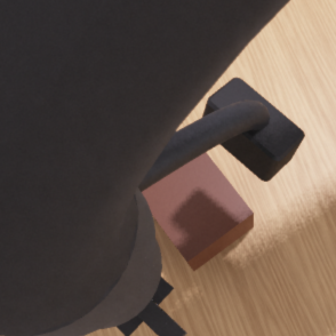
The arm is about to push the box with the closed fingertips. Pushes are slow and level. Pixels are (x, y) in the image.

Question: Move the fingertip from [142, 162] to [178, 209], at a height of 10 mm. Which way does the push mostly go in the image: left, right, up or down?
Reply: down

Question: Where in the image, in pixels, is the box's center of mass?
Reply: [196, 208]

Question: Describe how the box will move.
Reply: It slides, and turns counterclockwise by about 10° (seen from above).
